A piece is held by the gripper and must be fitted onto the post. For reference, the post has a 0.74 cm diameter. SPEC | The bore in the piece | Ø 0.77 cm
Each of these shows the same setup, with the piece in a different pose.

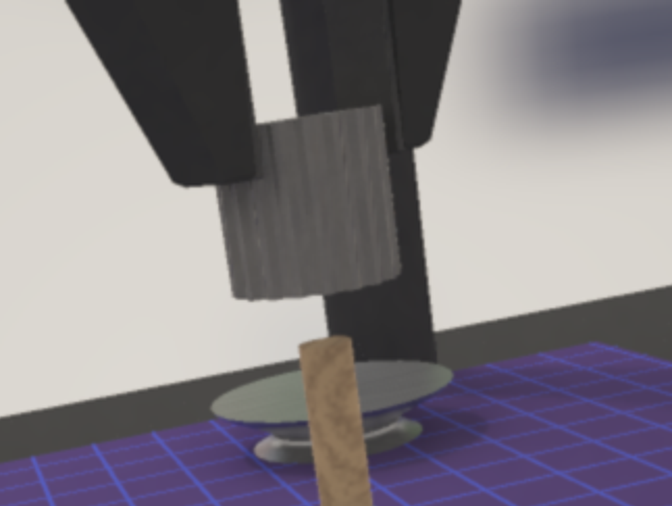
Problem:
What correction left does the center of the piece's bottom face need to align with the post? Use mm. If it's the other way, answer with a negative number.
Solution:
0

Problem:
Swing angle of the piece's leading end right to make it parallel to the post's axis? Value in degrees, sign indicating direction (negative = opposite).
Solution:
0.0

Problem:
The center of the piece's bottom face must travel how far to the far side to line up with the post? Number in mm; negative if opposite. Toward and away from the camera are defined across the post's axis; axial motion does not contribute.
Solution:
0

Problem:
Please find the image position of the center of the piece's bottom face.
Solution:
(316, 284)

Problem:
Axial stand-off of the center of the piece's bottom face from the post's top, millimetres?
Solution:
8 mm

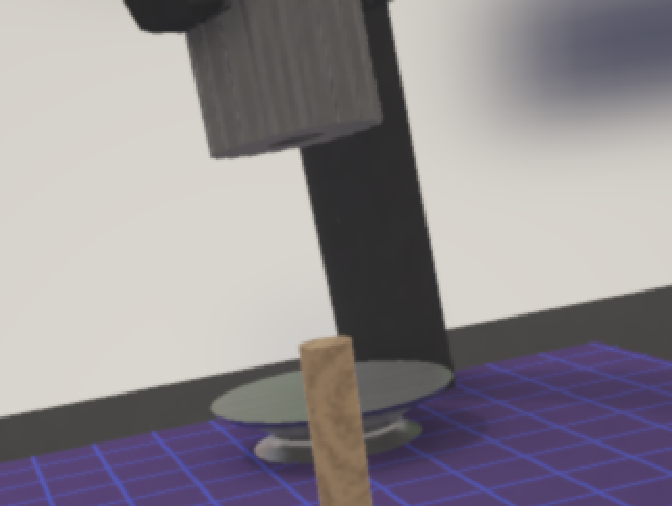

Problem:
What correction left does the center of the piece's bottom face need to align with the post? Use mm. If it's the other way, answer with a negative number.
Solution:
0

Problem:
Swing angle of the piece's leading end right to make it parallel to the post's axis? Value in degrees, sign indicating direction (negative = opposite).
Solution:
-3.5

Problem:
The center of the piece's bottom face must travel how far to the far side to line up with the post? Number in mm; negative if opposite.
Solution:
0

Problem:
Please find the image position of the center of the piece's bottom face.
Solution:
(296, 139)

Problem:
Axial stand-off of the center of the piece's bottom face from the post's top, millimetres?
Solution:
27 mm

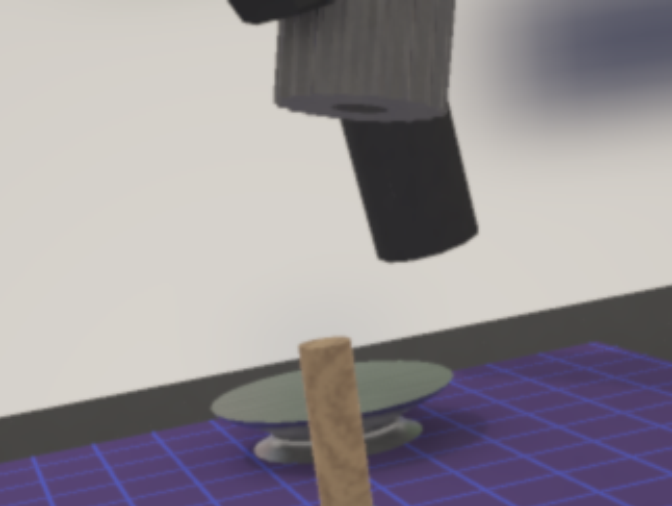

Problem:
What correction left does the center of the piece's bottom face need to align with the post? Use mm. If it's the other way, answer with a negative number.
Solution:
+9

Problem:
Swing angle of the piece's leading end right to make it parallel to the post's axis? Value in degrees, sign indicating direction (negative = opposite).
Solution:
+11.6

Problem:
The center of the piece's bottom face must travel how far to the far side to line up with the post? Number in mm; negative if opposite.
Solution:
-3

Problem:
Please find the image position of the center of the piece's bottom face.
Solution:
(359, 108)

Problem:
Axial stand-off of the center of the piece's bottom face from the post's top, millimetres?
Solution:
30 mm

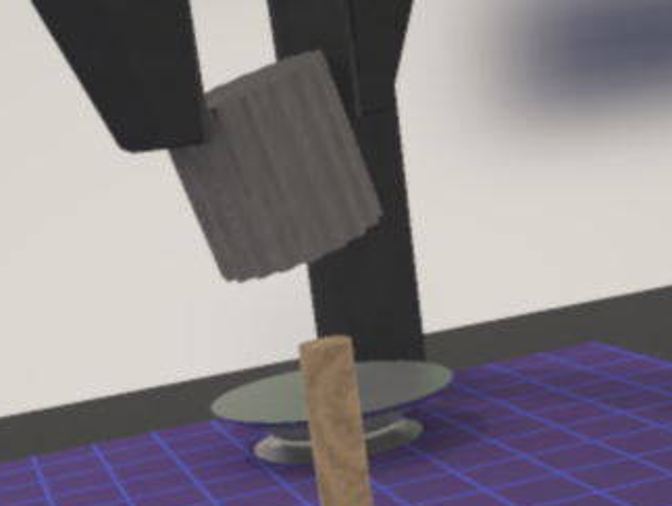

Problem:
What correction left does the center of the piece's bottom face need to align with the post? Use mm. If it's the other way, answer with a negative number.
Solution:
-1

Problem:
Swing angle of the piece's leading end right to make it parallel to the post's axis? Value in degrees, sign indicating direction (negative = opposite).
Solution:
-13.8

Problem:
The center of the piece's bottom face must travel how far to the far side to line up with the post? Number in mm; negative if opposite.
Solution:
+1

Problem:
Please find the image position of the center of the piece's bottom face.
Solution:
(301, 243)

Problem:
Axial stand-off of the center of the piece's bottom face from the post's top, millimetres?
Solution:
14 mm

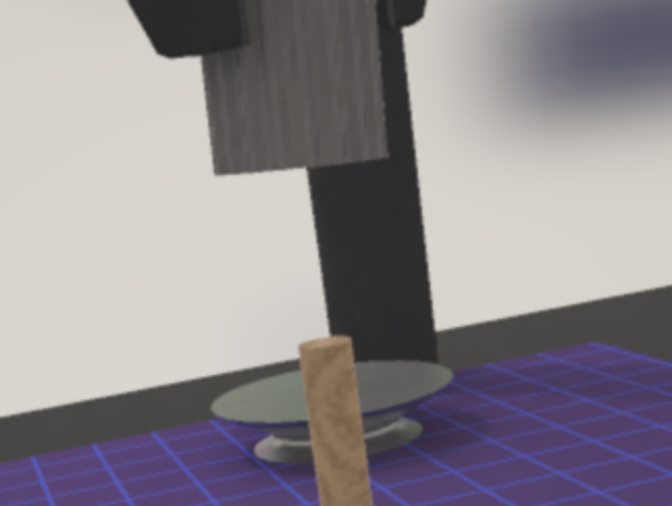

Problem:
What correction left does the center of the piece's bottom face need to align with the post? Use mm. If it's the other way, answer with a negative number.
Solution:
0

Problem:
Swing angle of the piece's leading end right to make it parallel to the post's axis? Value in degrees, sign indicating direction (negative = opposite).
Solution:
+2.3

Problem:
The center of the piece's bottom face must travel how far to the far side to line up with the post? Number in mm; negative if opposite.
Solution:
0

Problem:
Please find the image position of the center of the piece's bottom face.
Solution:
(300, 166)

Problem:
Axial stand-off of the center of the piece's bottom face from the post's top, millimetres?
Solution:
24 mm

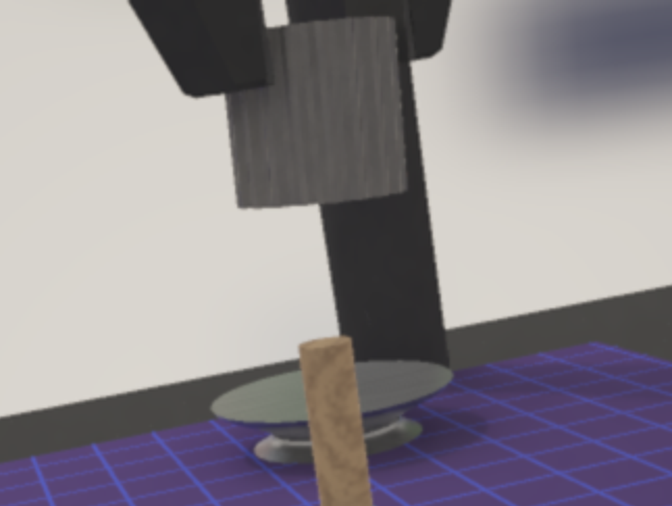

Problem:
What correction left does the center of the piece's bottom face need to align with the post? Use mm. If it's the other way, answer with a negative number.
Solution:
+2

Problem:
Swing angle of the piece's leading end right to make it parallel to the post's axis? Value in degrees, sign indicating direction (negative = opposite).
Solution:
+2.3

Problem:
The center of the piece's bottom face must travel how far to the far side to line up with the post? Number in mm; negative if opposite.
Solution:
-2

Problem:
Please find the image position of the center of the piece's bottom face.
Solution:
(321, 198)

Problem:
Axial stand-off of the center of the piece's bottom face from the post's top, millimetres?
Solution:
19 mm

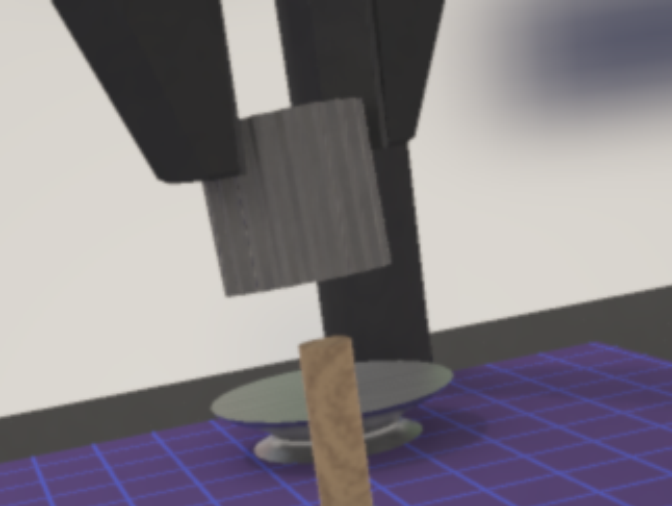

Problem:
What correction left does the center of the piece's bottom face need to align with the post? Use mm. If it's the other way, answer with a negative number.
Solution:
-1

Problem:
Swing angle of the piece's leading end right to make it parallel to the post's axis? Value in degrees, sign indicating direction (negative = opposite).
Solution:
-3.1

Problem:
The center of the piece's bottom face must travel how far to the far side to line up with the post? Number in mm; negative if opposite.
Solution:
-1

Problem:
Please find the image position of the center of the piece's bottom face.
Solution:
(308, 280)

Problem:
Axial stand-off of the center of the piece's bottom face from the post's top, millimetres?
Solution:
9 mm
